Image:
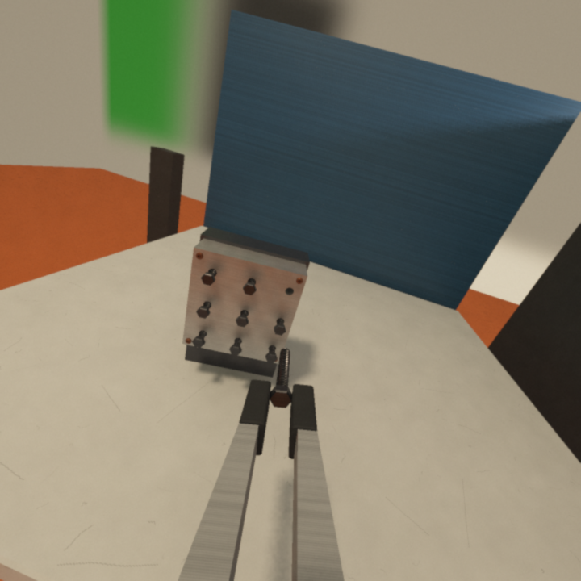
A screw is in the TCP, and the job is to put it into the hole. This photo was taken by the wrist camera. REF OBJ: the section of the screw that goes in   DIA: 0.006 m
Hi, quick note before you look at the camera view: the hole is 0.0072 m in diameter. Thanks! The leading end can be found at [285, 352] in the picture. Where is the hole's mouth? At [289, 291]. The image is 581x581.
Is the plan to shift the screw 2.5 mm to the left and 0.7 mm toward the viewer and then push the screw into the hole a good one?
Not yet. That move goes the wrong way. Tilt the screw's rear end 2.2° to the right and 7.9° away from the viewer, pivoting on its leading end. Shift the screw 2.5 mm to the right and 0.7 mm toward the viewer. Then slide it straight in.
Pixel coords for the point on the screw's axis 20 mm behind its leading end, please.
[283, 372]
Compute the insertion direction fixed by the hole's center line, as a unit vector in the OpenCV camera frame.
[0.00, -0.44, 0.90]
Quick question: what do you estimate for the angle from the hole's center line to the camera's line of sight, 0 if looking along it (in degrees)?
26.3°
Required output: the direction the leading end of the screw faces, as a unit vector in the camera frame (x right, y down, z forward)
[0.03, -0.31, 0.95]
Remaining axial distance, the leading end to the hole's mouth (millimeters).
79.3 mm
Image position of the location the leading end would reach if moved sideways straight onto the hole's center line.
[289, 351]
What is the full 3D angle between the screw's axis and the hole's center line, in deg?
8.2°
